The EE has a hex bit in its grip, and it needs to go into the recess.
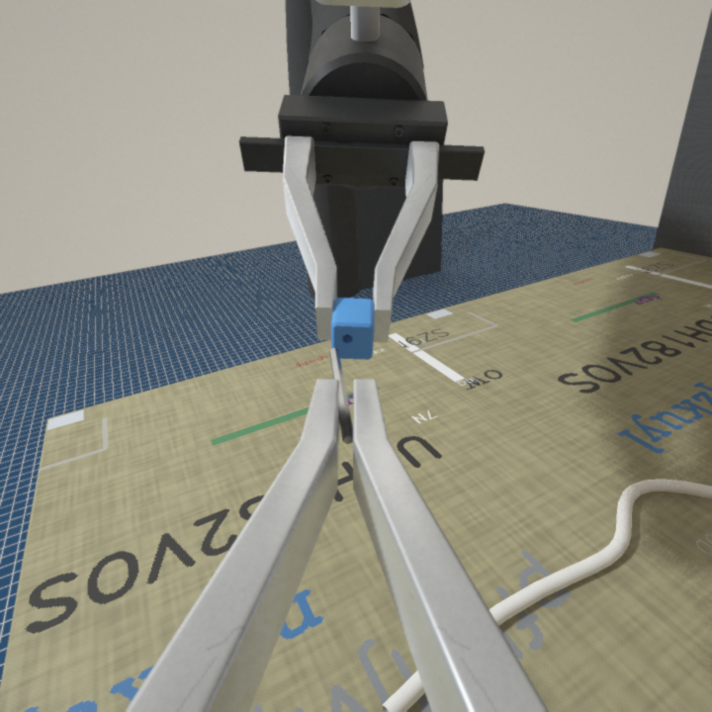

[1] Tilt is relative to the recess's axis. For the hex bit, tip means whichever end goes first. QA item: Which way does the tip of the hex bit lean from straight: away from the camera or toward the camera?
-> The tip leans 4° away from the camera.

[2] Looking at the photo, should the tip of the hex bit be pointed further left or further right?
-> It should be pointed further right.

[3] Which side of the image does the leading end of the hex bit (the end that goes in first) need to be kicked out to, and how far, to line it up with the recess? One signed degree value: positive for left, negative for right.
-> -9°

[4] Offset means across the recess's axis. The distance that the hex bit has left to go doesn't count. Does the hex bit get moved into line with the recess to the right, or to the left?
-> right

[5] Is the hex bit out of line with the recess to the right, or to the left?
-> left

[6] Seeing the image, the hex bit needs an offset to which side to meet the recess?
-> The right
